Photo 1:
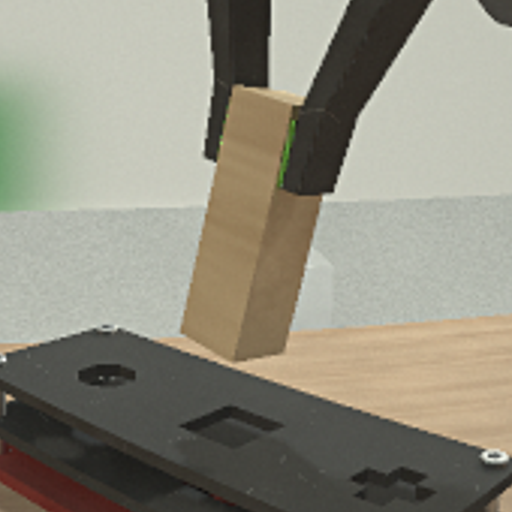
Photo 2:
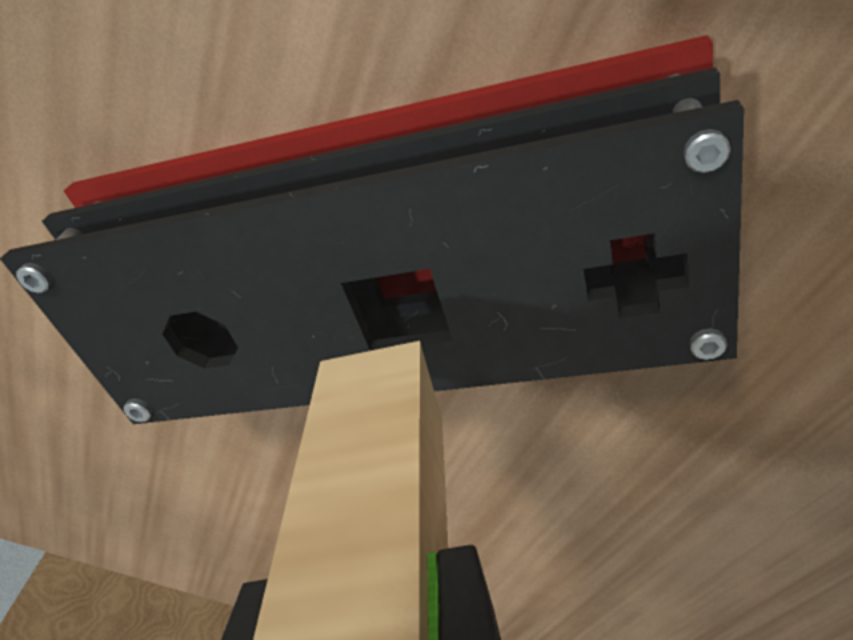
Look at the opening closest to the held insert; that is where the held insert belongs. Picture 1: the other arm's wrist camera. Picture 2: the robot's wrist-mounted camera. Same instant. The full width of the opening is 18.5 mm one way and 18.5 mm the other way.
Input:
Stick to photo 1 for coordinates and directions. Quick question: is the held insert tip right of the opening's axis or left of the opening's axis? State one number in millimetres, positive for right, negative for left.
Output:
-0.3
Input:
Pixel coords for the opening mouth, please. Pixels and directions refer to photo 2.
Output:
x=398, y=312
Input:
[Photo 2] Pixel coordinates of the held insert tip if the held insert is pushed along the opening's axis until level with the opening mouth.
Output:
x=401, y=315
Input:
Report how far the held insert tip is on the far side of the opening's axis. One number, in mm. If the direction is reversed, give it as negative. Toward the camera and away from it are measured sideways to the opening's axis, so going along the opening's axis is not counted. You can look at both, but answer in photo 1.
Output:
-0.9
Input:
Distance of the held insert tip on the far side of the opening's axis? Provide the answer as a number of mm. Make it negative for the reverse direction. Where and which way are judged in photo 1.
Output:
-0.9
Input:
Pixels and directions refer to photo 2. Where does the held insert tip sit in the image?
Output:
x=383, y=391
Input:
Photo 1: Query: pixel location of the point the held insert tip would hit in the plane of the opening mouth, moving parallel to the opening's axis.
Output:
x=230, y=427
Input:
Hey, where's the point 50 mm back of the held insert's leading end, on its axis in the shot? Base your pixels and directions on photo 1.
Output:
x=280, y=135
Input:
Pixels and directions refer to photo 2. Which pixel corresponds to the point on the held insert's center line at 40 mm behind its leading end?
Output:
x=367, y=585
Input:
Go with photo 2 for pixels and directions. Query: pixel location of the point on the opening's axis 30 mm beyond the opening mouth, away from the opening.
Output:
x=371, y=424
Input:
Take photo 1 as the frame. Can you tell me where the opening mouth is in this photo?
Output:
x=231, y=425
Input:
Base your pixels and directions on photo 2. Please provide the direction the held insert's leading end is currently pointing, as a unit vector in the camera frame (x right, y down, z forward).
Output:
[-0.01, -0.50, 0.86]
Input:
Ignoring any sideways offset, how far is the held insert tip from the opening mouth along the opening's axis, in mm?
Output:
21.7 mm
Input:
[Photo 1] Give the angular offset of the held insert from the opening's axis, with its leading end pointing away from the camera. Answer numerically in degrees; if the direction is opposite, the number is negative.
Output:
1
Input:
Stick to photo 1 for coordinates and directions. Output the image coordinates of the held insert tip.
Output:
x=231, y=343
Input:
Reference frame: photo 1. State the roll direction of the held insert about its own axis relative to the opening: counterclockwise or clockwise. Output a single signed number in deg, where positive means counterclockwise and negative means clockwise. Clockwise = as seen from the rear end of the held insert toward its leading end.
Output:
-2
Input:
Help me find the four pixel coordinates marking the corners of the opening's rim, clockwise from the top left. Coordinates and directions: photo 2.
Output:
x=340, y=282, x=429, y=268, x=453, y=340, x=370, y=351
